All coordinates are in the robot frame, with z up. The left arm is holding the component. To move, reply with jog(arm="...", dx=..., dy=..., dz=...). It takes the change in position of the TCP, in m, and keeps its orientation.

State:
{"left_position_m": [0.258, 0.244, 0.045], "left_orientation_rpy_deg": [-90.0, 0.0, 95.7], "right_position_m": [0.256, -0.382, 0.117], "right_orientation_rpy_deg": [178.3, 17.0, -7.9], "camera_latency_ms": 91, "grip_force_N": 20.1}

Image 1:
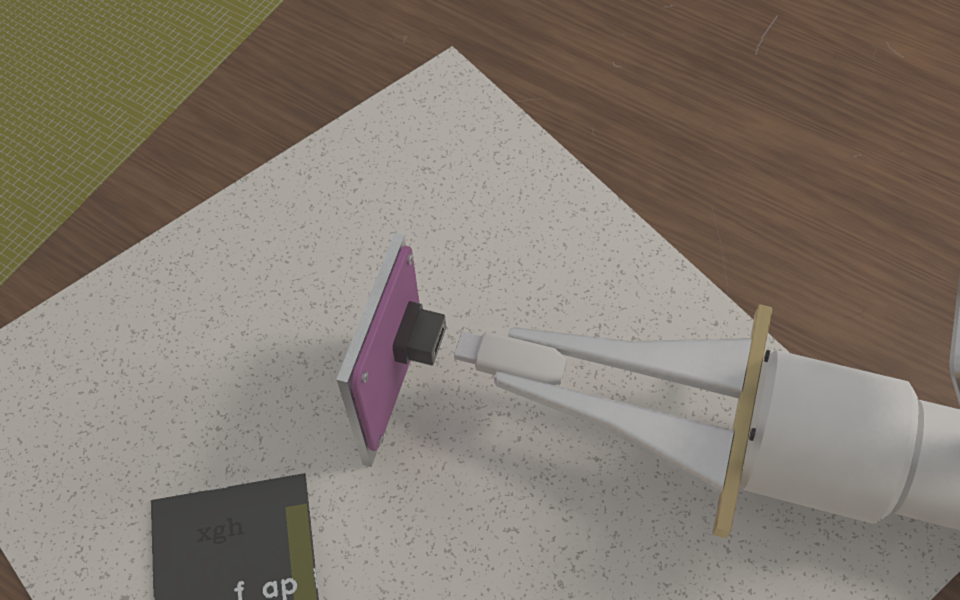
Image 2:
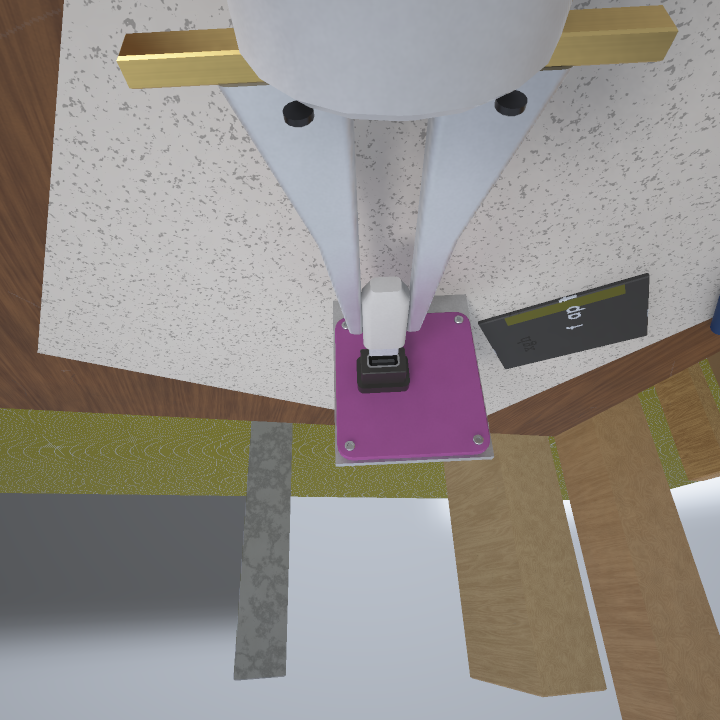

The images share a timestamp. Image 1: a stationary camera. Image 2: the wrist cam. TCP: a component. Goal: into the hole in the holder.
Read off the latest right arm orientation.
[178.3, 17.0, -7.9]
